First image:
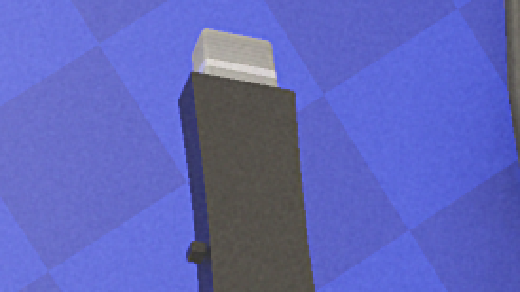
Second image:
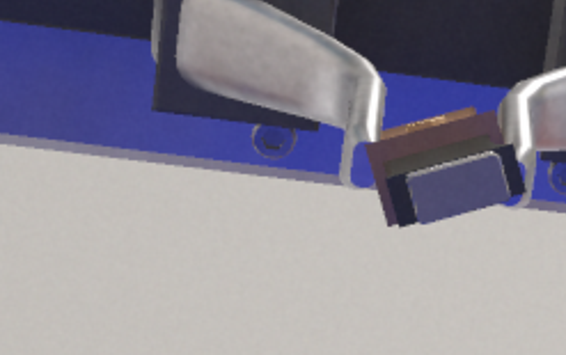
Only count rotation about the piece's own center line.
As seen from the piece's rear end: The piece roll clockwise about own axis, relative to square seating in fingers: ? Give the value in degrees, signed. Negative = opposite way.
23
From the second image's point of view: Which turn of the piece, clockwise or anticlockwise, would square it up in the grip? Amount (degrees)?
Clockwise, 23°
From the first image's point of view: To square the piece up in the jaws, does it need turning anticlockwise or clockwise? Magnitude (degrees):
Anticlockwise, 23°
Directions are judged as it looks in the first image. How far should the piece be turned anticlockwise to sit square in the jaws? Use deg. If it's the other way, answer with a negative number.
23
